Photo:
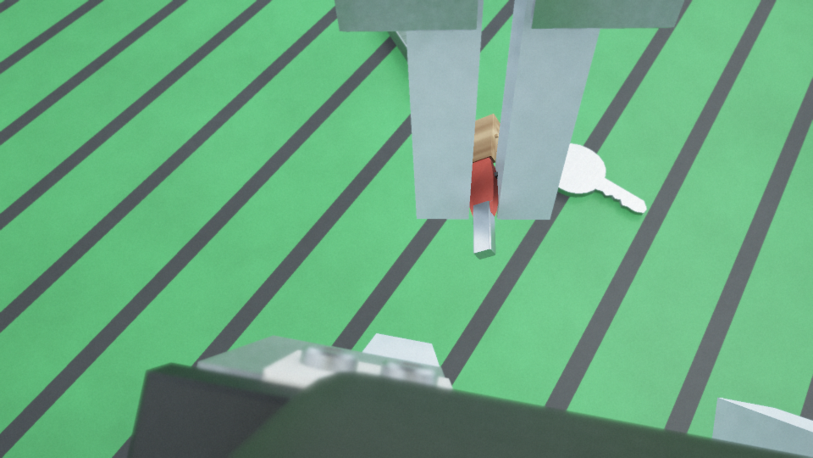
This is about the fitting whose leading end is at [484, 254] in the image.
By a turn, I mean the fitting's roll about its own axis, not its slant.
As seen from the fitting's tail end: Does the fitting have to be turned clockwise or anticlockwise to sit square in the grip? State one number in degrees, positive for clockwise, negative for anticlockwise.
-29
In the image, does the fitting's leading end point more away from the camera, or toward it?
toward
